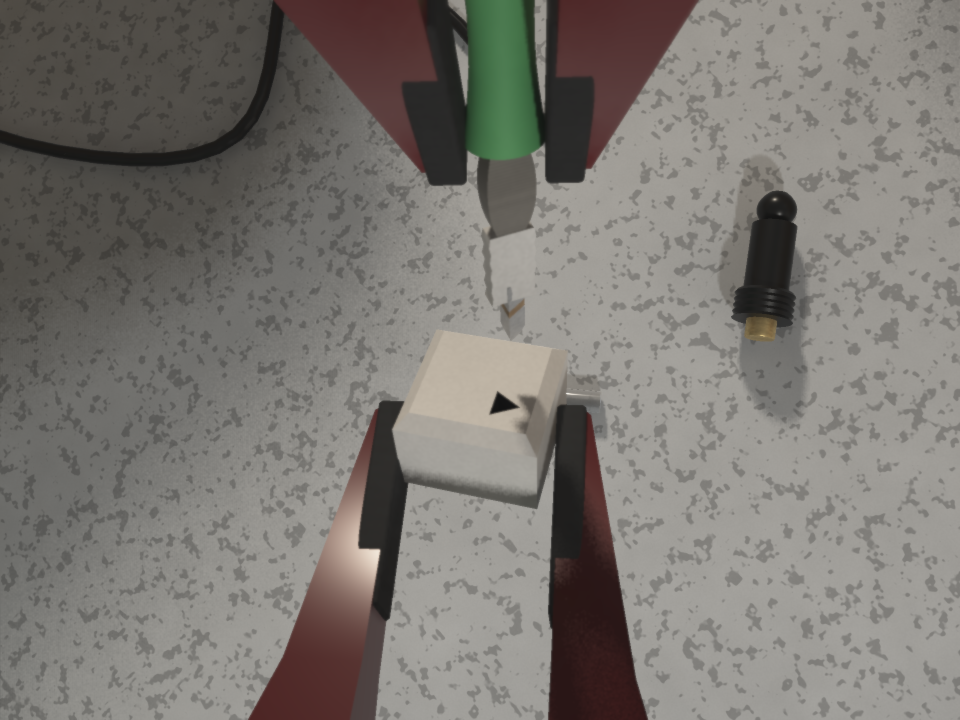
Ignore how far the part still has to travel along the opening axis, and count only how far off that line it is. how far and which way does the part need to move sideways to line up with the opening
2.1 mm left
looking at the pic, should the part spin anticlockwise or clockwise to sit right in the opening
clockwise
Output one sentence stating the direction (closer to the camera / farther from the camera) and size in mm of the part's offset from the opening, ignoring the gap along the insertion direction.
The part is 6.5 mm farther from the camera.
